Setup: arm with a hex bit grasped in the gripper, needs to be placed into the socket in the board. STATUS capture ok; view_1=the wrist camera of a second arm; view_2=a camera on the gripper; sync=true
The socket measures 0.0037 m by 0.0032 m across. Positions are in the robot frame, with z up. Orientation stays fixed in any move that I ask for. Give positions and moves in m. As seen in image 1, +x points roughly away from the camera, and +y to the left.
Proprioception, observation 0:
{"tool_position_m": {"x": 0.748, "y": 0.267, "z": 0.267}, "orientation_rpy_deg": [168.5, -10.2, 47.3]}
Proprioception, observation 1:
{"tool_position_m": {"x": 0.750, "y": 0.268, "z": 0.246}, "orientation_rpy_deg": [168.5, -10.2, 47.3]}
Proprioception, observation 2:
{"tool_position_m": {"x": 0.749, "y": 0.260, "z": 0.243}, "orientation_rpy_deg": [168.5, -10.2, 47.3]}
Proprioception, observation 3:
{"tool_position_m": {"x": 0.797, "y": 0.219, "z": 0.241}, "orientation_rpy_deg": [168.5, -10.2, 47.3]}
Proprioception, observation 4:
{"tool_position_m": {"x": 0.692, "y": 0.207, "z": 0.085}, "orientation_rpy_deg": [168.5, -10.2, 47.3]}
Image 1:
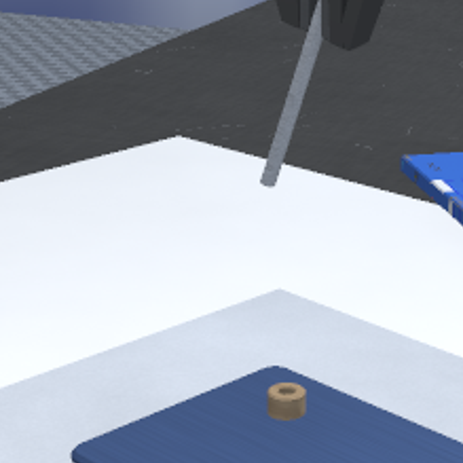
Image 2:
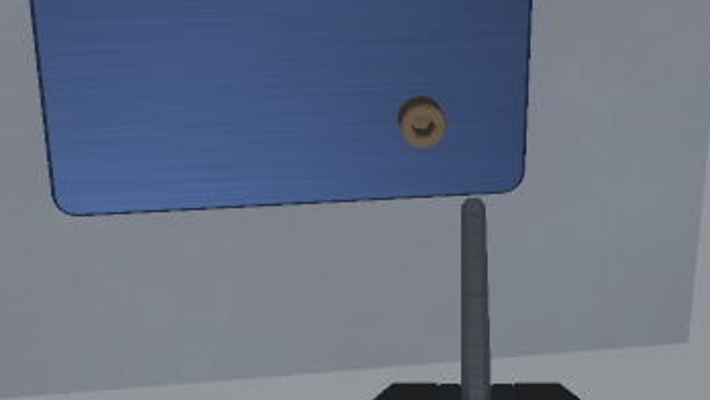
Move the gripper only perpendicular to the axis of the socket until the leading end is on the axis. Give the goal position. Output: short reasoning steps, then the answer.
Now at {"x": 0.692, "y": 0.207, "z": 0.085}
Move by {"x": 0.004, "y": -0.004, "z": 0.000}
x: 0.692 + 0.004 = 0.696
y: 0.207 - 0.004 = 0.203
z: 0.085 + 0.000 = 0.085
Final answer: {"x": 0.696, "y": 0.203, "z": 0.085}

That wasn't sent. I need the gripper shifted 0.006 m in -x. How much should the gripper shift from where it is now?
{"x": -0.006, "y": 0.000, "z": 0.000}

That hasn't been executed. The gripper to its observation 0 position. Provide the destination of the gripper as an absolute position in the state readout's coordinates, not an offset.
{"x": 0.748, "y": 0.267, "z": 0.267}
